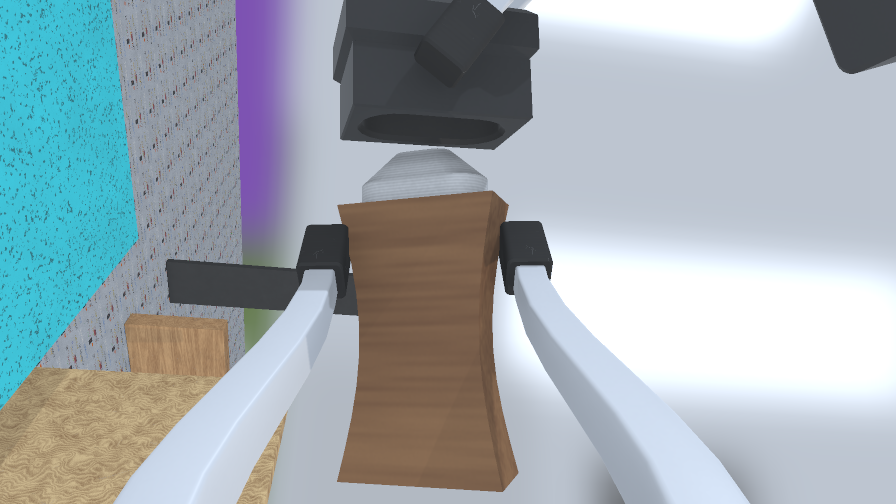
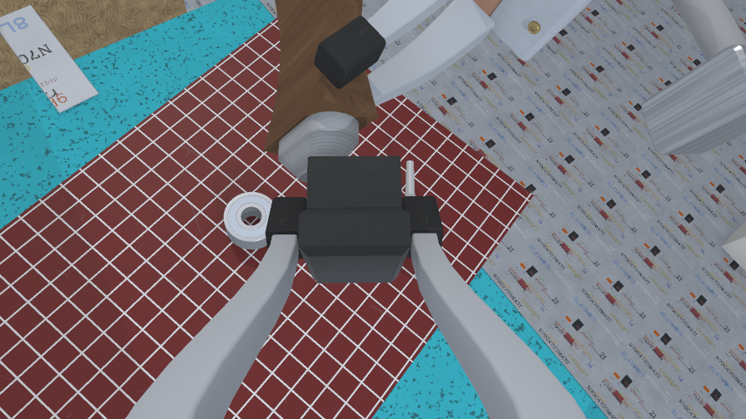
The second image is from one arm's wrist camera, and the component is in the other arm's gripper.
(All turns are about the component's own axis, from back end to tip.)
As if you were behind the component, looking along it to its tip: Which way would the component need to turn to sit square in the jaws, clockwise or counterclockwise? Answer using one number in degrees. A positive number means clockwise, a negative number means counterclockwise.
19.4
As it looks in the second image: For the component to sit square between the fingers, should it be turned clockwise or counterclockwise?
counterclockwise
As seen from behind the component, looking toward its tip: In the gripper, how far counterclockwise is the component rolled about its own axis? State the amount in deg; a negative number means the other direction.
19.4
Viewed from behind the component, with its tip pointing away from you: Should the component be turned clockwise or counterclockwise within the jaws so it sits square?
clockwise
